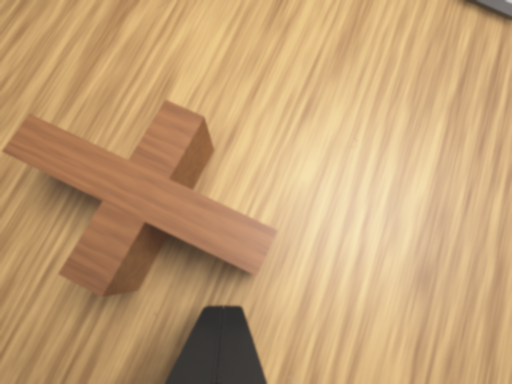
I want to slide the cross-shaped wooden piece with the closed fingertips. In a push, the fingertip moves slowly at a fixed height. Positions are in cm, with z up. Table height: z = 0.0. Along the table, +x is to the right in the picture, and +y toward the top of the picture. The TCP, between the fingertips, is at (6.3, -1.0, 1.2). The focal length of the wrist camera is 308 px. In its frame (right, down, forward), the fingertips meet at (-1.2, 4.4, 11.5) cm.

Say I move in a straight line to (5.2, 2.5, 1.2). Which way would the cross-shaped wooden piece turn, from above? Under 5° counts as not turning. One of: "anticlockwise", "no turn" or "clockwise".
anticlockwise

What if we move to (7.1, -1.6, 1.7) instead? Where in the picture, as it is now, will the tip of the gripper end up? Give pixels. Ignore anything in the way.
(243, 330)
